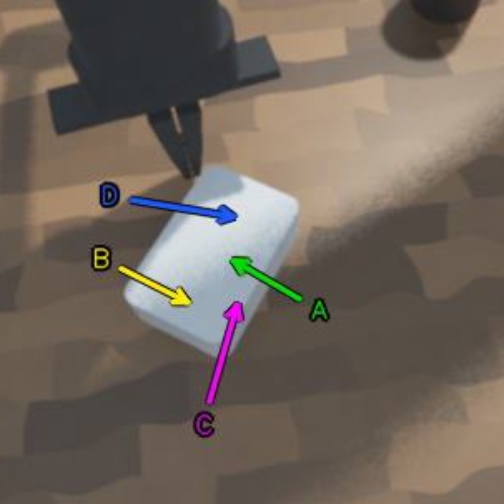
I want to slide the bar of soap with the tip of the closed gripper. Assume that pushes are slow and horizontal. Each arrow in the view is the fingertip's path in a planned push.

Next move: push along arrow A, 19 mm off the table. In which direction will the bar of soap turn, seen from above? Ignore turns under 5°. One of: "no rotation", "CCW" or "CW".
no rotation
